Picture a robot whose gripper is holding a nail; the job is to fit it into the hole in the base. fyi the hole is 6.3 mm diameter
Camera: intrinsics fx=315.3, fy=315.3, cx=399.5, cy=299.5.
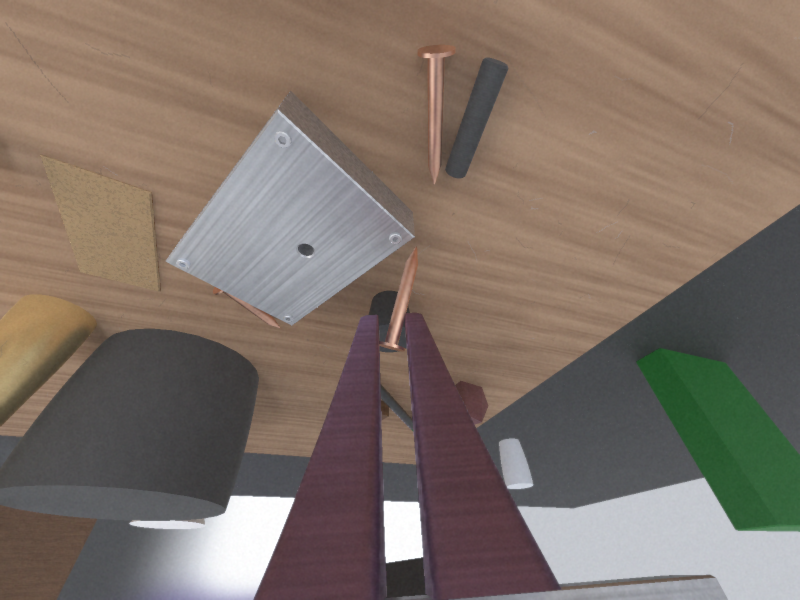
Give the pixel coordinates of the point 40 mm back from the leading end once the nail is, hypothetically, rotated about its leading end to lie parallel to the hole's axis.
(423, 327)

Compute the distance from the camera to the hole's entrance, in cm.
13.5 cm

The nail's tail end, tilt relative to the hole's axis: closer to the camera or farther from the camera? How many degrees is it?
Farther, 29°

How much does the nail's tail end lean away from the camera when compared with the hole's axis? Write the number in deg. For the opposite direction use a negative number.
29

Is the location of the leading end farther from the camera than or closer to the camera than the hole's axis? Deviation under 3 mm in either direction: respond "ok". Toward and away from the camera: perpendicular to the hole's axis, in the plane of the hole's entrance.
Closer

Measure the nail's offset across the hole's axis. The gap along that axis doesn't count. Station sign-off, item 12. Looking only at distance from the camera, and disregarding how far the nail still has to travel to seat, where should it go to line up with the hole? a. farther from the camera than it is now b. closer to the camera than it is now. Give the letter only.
a

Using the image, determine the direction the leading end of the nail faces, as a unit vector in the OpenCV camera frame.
[0.24, -0.94, 0.24]

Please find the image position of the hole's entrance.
(305, 250)

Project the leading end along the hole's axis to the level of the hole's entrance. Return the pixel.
(416, 244)

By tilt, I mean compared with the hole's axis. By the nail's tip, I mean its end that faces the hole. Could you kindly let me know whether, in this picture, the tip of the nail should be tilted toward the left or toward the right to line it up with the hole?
The tip should be tilted toward the left.

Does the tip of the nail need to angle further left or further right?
Further left

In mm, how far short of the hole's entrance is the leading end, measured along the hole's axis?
1.6 mm

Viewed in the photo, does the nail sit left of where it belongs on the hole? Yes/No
No

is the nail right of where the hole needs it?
yes

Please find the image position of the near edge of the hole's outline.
(305, 244)

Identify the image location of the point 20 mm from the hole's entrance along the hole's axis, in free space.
(296, 286)

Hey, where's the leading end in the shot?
(416, 246)

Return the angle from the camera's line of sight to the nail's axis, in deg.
66°
